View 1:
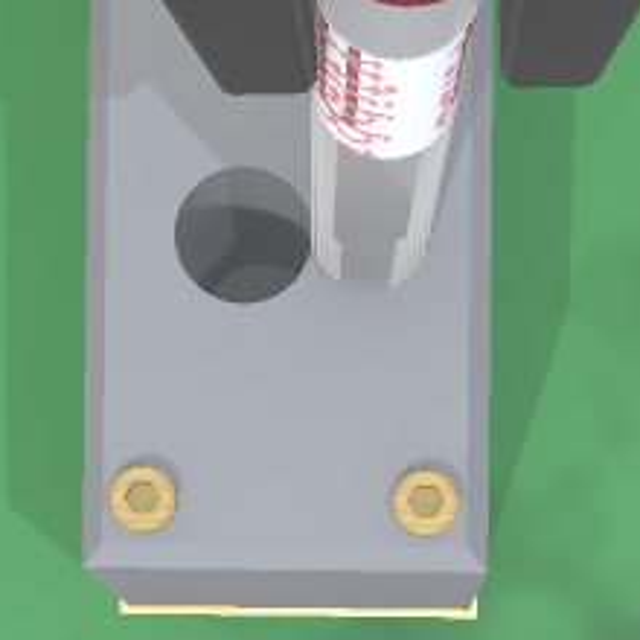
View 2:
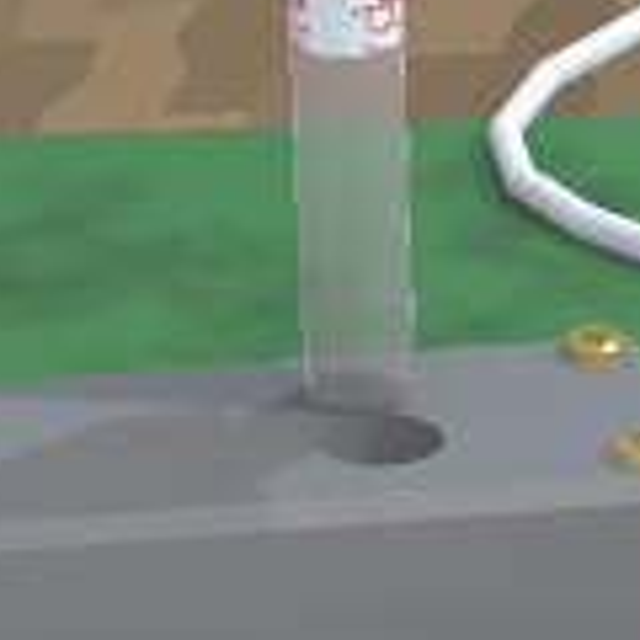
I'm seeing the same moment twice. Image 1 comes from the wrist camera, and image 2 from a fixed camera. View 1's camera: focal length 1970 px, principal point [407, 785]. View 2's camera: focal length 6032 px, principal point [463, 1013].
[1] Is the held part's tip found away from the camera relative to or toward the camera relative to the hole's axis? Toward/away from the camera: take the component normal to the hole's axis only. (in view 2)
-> Away
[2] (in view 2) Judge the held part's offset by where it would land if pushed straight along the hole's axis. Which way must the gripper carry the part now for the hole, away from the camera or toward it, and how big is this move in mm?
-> Toward the camera, 11 mm.
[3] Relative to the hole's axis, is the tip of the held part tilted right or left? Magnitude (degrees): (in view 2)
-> 1° right
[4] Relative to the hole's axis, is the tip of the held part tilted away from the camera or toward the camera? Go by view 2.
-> Toward
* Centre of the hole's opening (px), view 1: [243, 235]
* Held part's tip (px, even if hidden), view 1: [368, 236]
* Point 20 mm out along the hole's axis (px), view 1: [226, 157]
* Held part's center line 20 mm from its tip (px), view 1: [378, 154]
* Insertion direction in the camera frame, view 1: [-0.02, 0.01, 1.00]
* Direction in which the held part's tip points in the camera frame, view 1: [-0.05, 0.03, 1.00]
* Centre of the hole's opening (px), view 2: [379, 439]
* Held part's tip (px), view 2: [360, 389]
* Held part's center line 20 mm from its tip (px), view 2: [352, 182]
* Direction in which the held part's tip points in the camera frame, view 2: [0.03, 0.89, 0.46]
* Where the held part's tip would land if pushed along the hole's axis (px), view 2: [360, 392]
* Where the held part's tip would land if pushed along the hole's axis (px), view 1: [369, 237]
